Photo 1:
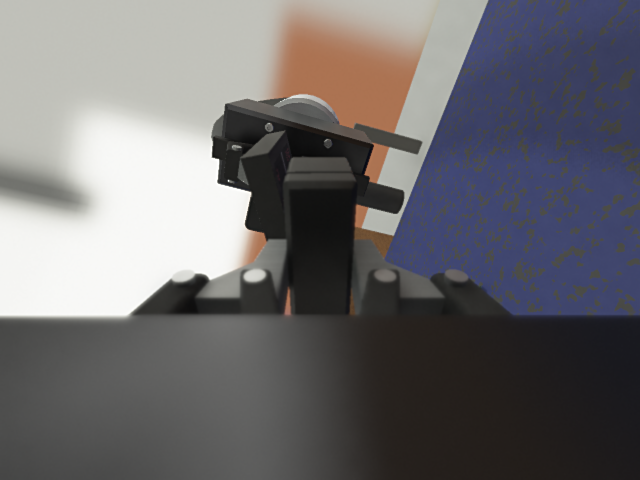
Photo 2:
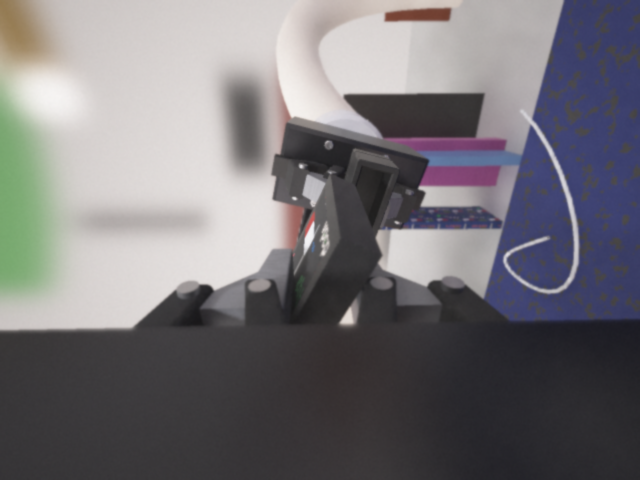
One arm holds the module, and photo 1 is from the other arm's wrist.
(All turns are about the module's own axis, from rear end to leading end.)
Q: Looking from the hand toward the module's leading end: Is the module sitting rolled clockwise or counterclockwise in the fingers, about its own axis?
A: Clockwise
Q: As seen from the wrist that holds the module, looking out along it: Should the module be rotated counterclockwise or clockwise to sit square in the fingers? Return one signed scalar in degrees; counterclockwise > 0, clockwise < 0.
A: +26
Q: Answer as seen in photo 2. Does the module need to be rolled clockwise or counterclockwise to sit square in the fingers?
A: Counterclockwise
